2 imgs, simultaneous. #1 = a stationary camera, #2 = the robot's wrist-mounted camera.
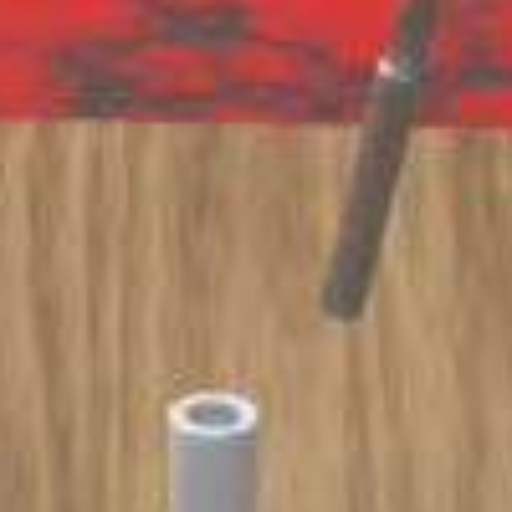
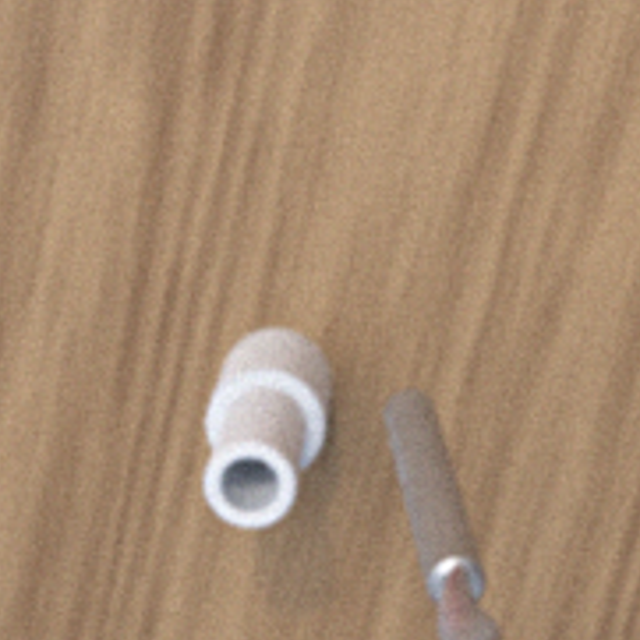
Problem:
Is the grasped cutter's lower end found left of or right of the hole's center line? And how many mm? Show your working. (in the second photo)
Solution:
Leading end at [409, 409], hole at [249, 486]
Gap along the axis ≈ 5.7 mm
Pushed straight in, it lands at [409, 391]
Its miss has a component of 143.4 px right
Scale that way ≈ 9.14 px/mm
Offset = 143.4 / 9.14 = 15.7 mm
So: 15.7 mm right

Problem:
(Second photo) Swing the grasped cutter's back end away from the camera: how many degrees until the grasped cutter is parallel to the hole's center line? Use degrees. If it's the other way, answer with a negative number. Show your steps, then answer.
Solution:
Leading end at [409, 409]
30 mm back along its center line: [452, 567]
If it were straight, that would be at [404, 521]
The difference has a component of 40.8 px farther from the camera
At about 10.24 px/mm, that's 40.8 / 10.24 = 4.0 mm
Its back end leans asin(4.0 / 30) = 8° that way, so its leading end points closer to the camera
So: -8

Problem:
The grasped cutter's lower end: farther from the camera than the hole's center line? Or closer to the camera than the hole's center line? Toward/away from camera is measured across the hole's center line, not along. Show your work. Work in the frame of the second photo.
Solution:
The second photo: leading end at [409, 409], hole at [249, 486]
The first photo: leading end at [340, 309], hole at [214, 413]
Let g be the gap along the axis, d the offset away from the second photo's camera, and s the offset to the right in the second photo
s ≈ 15.7 mm
In the second photo it looks -11.9 mm out along the axis: 0.39 g + 0.92 d - 0.09 s = -11.9
In the first photo it looks 12.2 mm out along the axis: 0.89 g - 0.46 d + 0.05 s = 12.2
Solving: g = 5.7 mm, d = -13.8 mm
So: Closer

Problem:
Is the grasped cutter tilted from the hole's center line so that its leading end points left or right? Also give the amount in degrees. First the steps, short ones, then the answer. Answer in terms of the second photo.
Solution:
Leading end at [409, 409]
30 mm back along its center line: [452, 567]
If it were straight, that would be at [404, 521]
The difference has a component of 55.2 px right
At about 11.1 px/mm, that's 55.2 / 11.1 = 5.0 mm
Its back end leans asin(5.0 / 30) = 10° that way, so its leading end points left
So: 10 deg left

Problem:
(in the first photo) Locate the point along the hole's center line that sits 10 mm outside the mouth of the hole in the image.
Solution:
[216, 333]

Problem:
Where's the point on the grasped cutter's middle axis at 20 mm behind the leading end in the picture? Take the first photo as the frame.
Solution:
[377, 164]

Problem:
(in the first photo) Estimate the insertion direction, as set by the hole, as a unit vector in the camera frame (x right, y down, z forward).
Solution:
[-0.04, 0.90, 0.43]

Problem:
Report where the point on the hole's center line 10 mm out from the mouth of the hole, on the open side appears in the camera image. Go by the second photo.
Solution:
[240, 522]

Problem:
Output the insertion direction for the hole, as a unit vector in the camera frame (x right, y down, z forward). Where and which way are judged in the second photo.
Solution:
[0.04, -0.29, 0.95]

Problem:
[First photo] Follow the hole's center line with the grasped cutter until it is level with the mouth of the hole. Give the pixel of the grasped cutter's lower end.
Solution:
[338, 353]

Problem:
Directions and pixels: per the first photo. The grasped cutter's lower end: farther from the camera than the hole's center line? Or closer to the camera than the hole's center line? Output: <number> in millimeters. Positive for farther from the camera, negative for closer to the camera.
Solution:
+15.7

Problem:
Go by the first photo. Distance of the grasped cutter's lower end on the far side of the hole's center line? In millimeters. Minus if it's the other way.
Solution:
+15.7
